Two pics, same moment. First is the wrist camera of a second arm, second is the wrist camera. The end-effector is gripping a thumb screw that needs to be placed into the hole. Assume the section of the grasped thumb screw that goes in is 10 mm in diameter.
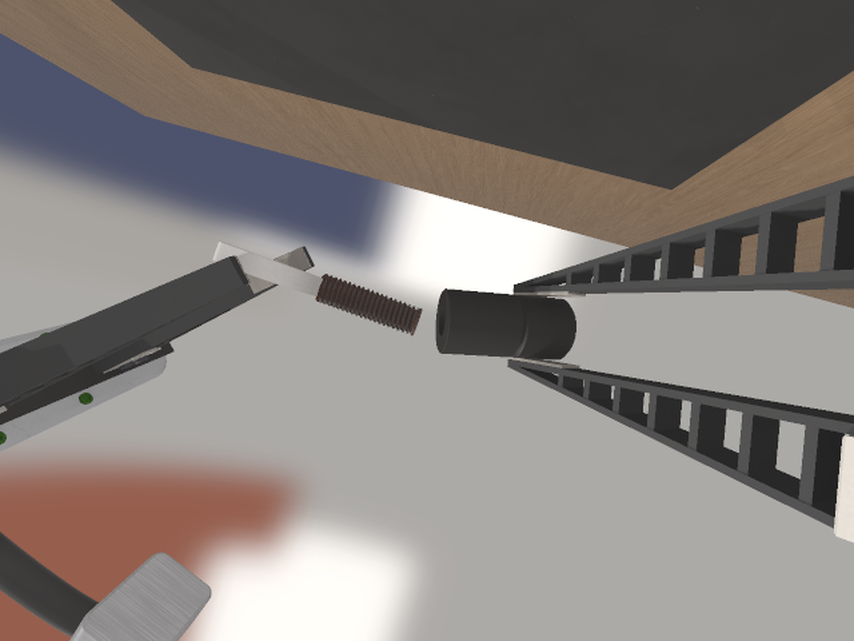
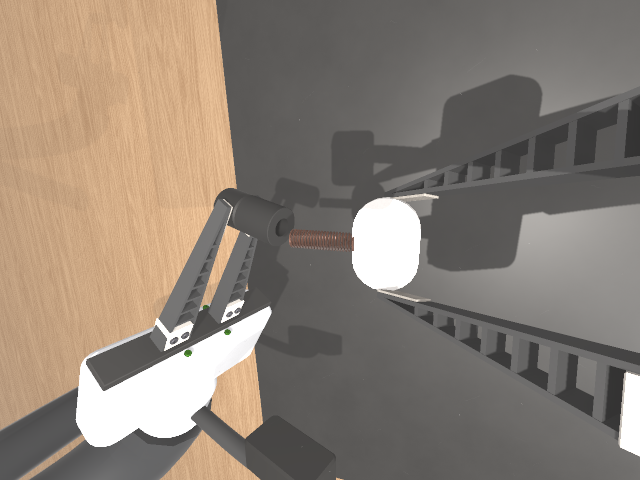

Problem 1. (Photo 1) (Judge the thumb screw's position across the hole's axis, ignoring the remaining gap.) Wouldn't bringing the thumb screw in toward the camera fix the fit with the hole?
No
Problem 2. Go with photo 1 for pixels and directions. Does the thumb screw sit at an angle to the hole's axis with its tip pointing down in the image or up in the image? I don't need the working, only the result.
down
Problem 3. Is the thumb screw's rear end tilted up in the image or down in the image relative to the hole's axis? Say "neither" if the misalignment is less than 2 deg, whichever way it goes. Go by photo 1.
up
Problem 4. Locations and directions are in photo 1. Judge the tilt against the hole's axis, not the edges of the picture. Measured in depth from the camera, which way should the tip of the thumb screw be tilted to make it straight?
Away from the camera
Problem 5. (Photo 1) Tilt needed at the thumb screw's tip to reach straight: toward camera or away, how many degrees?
Away, 12°
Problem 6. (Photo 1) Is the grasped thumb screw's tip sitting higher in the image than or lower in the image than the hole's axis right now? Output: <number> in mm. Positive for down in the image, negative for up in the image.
1
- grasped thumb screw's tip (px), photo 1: [417, 322]
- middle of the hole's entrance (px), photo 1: [441, 321]
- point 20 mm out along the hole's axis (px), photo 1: [382, 316]
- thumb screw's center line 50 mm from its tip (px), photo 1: [274, 270]
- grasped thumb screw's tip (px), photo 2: [292, 238]
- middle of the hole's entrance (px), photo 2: [281, 227]
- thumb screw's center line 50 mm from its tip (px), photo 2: [388, 245]
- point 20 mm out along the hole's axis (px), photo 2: [311, 239]
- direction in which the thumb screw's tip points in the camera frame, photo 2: [-0.95, -0.07, 0.29]
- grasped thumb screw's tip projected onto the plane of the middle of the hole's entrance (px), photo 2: [280, 233]
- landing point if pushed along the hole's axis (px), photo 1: [443, 324]
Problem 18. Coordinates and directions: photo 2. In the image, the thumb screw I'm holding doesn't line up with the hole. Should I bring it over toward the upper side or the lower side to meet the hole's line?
upper
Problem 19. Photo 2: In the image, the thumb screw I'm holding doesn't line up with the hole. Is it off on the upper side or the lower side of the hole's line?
lower
